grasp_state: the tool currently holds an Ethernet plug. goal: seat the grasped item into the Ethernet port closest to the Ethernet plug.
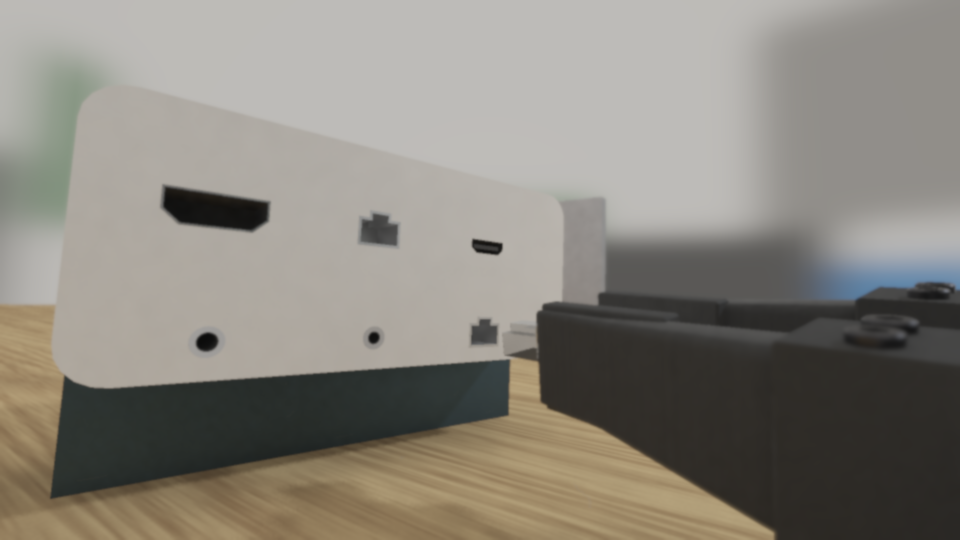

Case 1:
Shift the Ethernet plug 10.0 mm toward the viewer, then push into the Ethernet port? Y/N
No. That move goes the wrong way. Twist the Ethernet plug 9 deg clockwise, as seen from its tail end. Shift the Ethernet plug 10.0 mm away from the viewer. Then guide it straight in.
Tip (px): [517, 340]
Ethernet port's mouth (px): [484, 335]
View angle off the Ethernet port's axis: 39 deg
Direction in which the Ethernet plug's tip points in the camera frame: [-0.63, 0.04, 0.78]
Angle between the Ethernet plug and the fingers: 3 deg
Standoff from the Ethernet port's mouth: 27.9 mm
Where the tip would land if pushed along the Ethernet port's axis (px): [461, 332]
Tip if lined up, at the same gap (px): [540, 342]
